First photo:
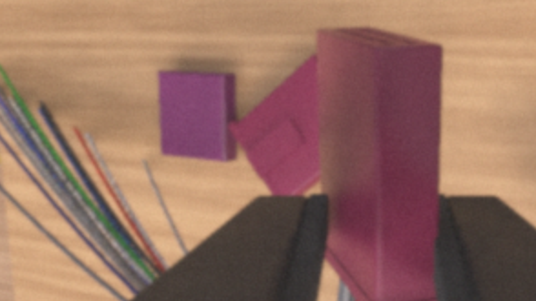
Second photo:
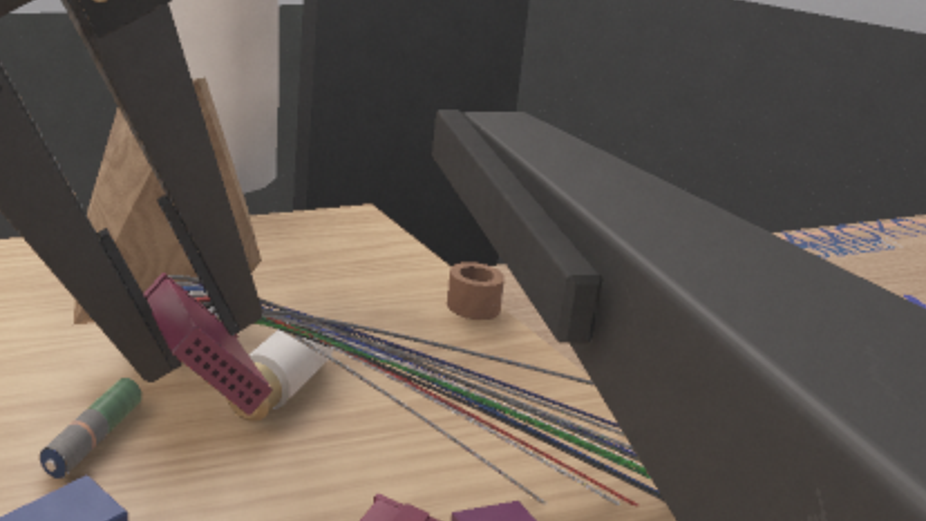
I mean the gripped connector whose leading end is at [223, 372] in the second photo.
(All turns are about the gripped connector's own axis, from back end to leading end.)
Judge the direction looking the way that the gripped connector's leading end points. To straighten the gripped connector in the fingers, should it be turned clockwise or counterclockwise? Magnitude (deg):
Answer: 20° counterclockwise
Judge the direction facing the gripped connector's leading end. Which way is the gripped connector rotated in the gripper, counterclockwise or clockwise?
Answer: counterclockwise
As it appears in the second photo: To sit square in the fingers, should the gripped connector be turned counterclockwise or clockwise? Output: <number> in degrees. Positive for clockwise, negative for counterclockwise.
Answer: 20
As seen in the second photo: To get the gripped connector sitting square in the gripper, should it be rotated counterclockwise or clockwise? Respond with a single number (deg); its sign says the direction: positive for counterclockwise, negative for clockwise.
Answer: -20
